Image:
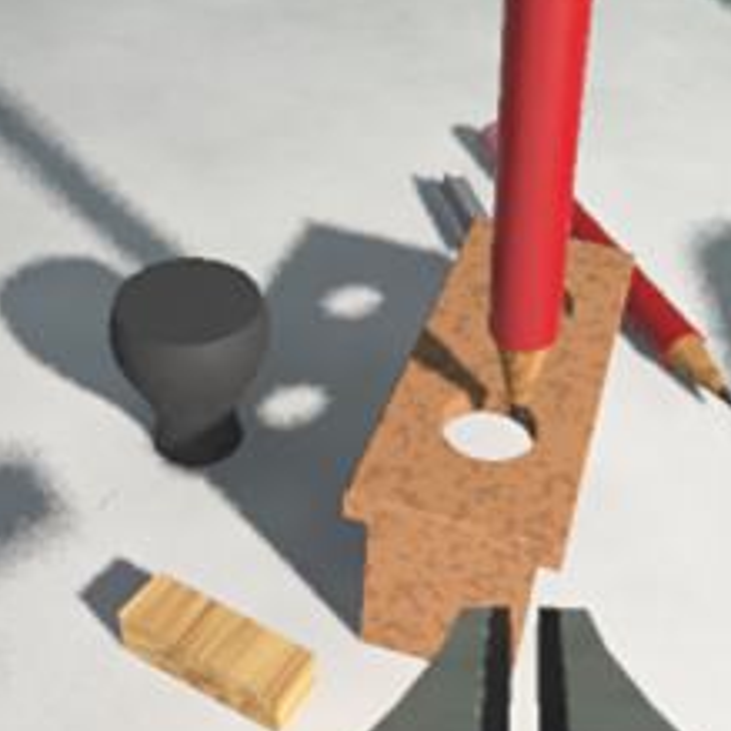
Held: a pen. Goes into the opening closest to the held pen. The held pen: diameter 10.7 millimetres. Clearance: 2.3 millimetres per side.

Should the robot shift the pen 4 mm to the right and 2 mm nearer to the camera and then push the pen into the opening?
Not yet. That move goes the wrong way. Tilt the pen's rear end 4° to the right, pivoting on its leading end. Shift the pen 4 mm to the left and 2 mm nearer to the camera. Then guide it straight in.
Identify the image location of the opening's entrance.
[489, 424]
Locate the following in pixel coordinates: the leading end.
[516, 420]
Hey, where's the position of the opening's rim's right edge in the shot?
[537, 432]
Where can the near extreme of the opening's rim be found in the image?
[483, 459]
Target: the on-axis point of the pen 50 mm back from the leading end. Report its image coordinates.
[536, 152]
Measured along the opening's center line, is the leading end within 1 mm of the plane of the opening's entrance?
yes
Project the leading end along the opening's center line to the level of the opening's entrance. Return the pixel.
[516, 421]
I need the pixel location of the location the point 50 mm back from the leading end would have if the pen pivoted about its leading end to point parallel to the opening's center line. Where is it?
[566, 150]
